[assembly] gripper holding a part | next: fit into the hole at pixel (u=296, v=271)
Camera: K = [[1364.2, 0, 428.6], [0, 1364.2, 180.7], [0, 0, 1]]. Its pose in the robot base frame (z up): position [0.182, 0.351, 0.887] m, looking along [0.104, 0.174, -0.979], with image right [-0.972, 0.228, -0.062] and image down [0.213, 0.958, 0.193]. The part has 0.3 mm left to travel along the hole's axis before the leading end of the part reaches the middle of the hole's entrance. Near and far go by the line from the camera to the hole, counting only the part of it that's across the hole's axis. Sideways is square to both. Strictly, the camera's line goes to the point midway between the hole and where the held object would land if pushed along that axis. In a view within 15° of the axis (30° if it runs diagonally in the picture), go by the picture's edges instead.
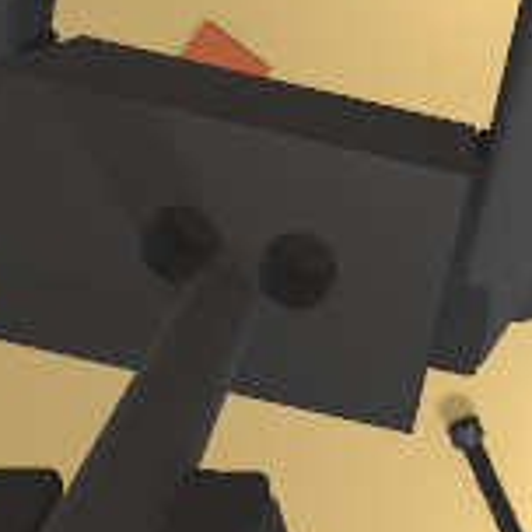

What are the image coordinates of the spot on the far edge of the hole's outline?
(277, 304)
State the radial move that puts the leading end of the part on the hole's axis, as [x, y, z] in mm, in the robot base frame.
[-7.8, -1.5, -0.2]
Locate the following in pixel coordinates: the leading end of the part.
(220, 304)
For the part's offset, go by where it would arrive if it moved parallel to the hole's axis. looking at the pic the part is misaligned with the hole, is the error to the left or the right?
to the left
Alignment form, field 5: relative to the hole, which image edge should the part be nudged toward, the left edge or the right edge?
Right edge
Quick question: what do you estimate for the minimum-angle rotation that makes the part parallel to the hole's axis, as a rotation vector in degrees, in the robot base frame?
[1, 3, 0]
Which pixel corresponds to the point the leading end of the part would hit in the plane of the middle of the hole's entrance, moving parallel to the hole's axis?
(220, 303)
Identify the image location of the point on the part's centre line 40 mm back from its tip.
(135, 481)
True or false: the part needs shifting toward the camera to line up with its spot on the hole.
True
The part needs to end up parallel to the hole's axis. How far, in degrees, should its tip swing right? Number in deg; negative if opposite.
2
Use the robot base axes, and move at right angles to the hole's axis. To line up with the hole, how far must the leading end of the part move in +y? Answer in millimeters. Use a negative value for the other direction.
-1.5
